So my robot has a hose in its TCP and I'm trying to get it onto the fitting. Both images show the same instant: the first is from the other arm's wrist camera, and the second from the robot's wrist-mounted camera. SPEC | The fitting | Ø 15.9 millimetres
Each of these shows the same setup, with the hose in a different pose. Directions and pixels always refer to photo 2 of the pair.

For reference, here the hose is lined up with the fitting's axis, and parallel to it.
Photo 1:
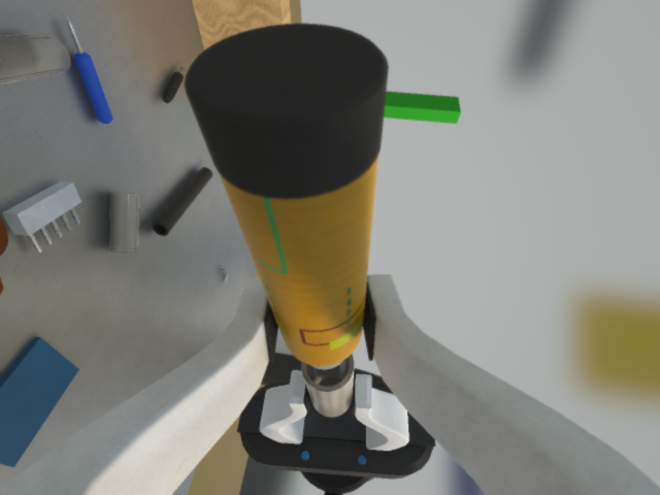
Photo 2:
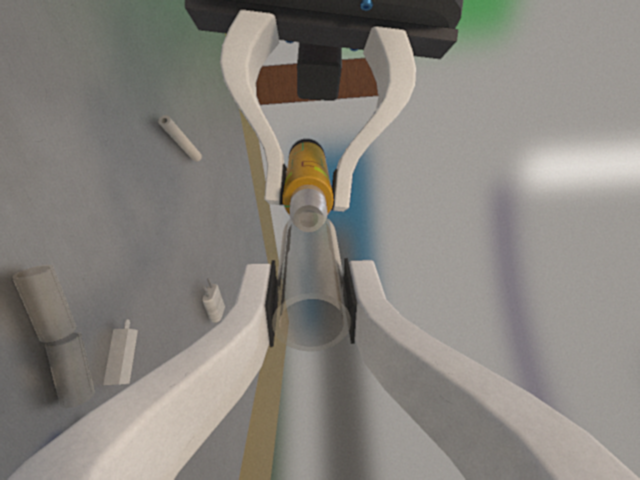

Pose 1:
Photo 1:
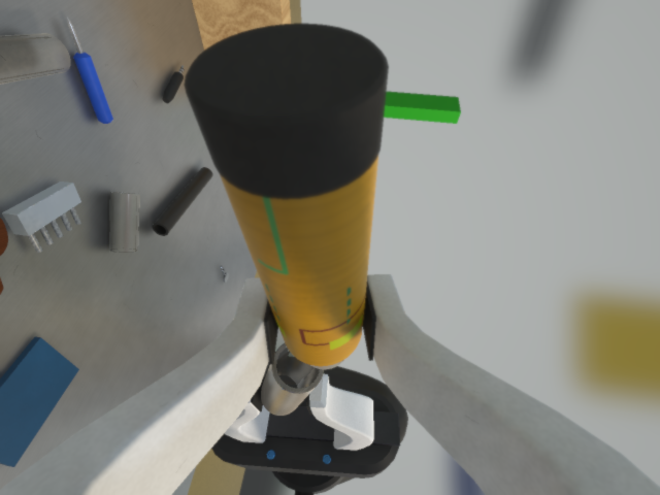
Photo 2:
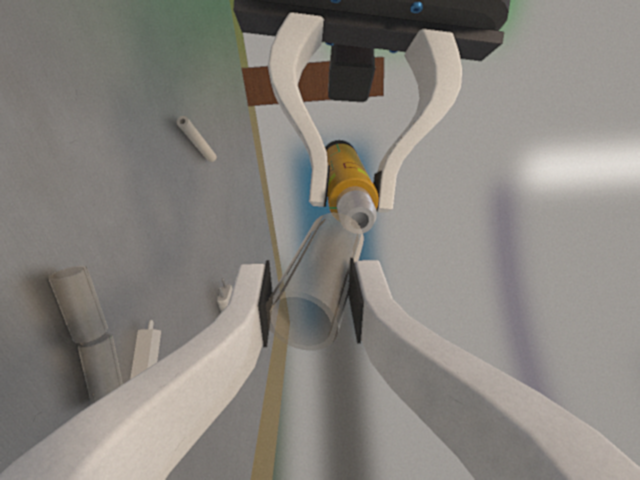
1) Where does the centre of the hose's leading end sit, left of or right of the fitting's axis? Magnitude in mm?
10 mm left
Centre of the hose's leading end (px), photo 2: [336, 236]
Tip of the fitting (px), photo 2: [359, 220]
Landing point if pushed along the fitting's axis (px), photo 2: [333, 219]

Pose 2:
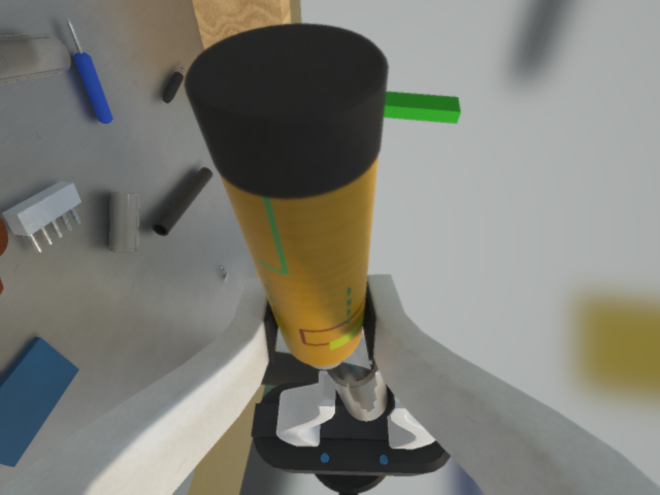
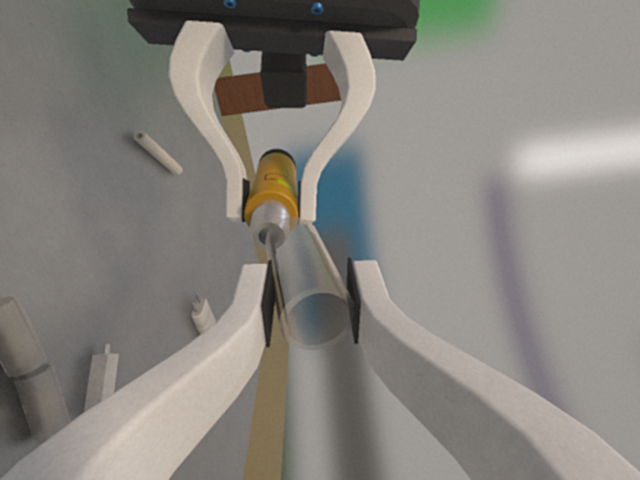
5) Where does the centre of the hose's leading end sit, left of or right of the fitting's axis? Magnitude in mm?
9 mm right
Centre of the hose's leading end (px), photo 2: [292, 241]
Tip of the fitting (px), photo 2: [268, 236]
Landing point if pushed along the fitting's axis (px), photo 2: [292, 234]
